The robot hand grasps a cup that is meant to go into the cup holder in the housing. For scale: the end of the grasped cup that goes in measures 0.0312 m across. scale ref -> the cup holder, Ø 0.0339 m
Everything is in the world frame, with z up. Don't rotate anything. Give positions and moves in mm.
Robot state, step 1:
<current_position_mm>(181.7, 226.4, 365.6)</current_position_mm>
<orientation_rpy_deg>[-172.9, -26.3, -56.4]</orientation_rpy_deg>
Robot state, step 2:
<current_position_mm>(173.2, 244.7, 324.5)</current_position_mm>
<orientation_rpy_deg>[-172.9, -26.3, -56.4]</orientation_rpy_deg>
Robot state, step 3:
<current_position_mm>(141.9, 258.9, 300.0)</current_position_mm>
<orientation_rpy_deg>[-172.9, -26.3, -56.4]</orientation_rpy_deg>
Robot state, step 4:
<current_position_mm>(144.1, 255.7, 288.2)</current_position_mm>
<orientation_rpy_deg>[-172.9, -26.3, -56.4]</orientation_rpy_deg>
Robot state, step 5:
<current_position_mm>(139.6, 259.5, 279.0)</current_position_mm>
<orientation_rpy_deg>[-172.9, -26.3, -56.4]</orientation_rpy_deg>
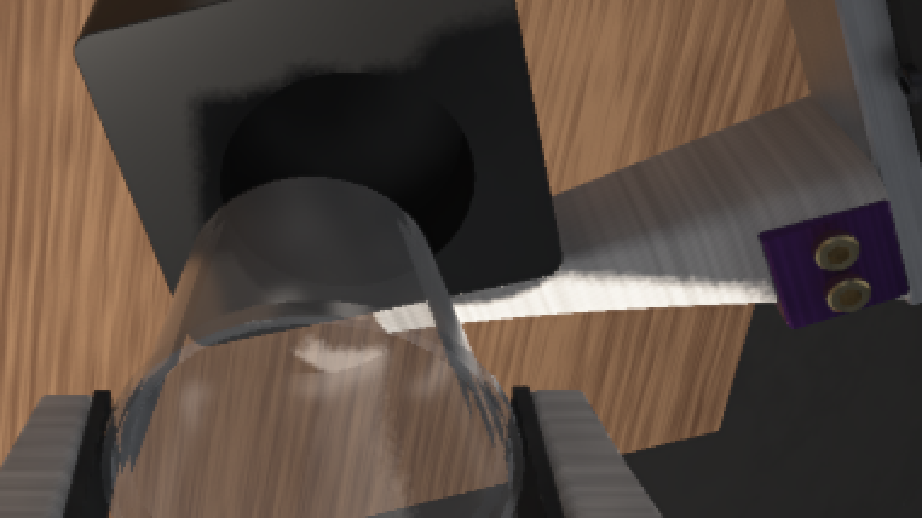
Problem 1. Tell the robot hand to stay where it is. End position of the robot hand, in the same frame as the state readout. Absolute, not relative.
(139.6, 259.5, 279.0)
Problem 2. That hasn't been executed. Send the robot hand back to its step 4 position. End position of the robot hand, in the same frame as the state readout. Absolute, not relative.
(144.1, 255.7, 288.2)
